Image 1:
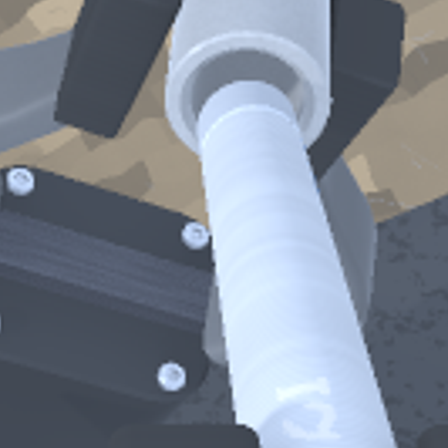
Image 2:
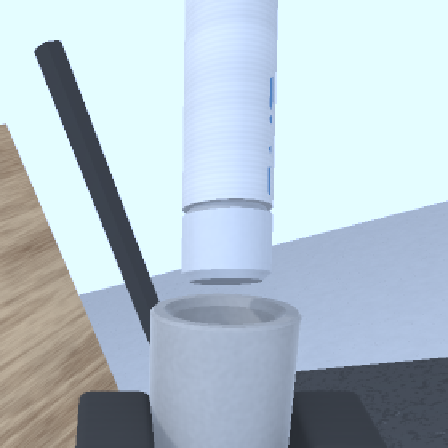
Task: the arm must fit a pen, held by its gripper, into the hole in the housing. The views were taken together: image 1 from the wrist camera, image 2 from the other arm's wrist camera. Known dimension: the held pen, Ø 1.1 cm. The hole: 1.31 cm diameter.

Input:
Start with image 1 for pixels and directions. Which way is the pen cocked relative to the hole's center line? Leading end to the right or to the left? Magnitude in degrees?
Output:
Left, 6.5°

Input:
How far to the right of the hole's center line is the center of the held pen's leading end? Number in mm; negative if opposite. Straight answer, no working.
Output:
0.0

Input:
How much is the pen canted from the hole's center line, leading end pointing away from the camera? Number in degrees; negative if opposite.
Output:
14.9

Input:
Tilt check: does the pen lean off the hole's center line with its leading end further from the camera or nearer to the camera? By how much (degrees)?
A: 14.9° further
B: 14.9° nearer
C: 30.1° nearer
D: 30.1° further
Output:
A
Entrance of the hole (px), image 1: [247, 105]
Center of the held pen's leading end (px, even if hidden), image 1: [245, 124]
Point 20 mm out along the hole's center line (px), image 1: [239, 225]
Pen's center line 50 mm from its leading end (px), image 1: [301, 381]
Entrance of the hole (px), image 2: [224, 308]
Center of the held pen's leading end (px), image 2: [225, 281]
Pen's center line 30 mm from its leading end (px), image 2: [230, 30]
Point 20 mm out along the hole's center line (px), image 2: [233, 137]
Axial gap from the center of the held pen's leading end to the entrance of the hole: 3.5 mm
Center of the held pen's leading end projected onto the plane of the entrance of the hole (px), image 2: [224, 308]
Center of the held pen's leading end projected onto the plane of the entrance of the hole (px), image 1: [247, 105]

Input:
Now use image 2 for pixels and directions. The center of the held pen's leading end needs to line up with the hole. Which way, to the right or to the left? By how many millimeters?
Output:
0.0 mm

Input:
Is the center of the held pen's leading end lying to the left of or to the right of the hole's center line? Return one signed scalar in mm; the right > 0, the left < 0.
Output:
0.0
